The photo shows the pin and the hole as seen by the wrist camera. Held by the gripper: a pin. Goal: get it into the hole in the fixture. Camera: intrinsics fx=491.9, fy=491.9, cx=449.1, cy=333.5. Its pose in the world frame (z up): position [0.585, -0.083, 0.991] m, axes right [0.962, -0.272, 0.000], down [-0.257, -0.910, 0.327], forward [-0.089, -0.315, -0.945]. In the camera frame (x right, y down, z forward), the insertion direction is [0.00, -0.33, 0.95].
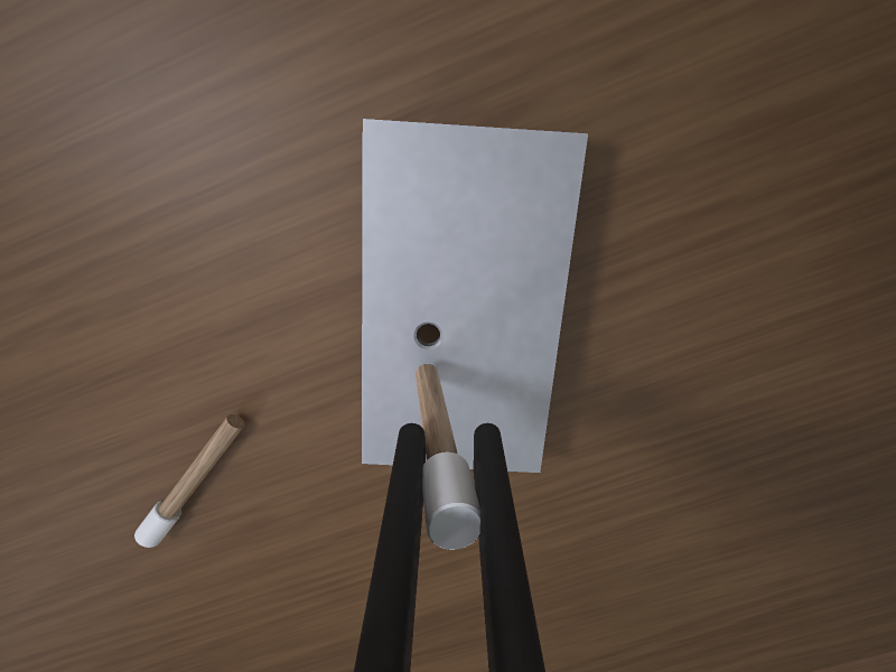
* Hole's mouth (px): [428, 336]
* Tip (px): [426, 374]
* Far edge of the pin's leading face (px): [425, 384]
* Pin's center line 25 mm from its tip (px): [433, 408]
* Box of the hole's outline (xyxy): [416, 324, 440, 347]
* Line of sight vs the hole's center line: 19°
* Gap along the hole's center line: 7.5 mm
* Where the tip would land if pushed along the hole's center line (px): [427, 365]
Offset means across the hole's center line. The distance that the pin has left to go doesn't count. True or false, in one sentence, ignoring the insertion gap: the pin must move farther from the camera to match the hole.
False, it must not move farther from the camera.
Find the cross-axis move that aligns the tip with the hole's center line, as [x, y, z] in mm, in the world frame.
[3.4, 10.8, 0.0]
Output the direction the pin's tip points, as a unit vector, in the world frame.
[-0.11, 0.04, -0.99]
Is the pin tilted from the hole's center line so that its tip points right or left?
Left
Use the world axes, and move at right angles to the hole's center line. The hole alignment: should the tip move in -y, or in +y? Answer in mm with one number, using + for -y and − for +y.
-10.8
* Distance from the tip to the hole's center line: 11.3 mm
